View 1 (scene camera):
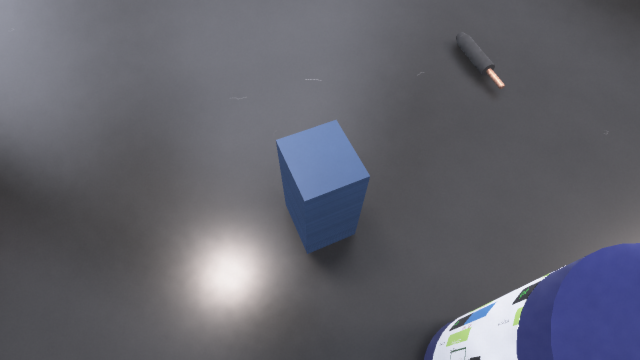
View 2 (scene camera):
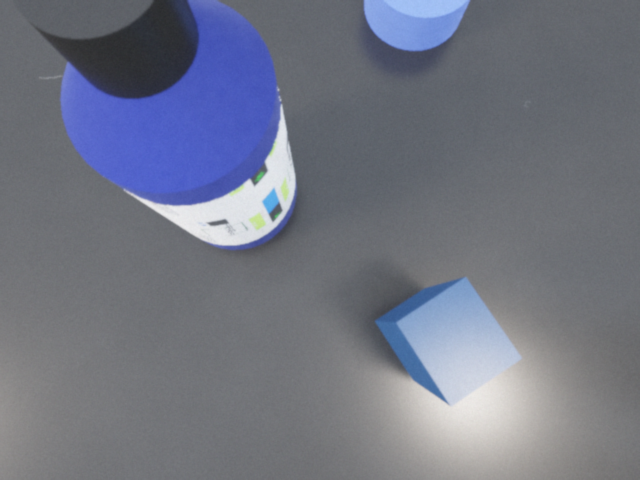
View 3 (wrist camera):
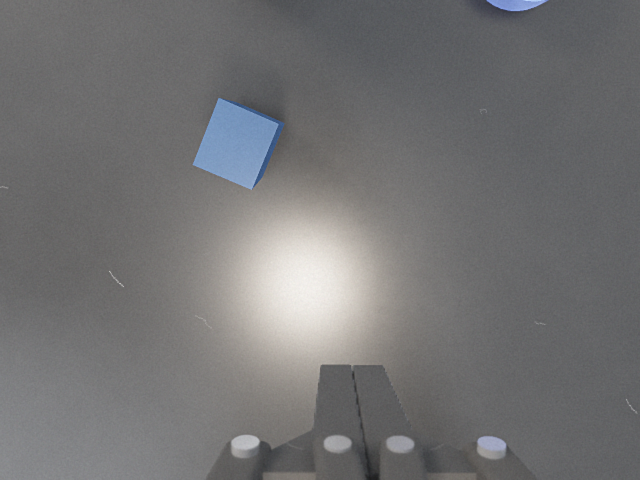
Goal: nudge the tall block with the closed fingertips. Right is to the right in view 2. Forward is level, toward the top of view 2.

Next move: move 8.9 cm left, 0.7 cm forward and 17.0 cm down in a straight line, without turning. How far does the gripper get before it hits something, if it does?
About 16.2 cm
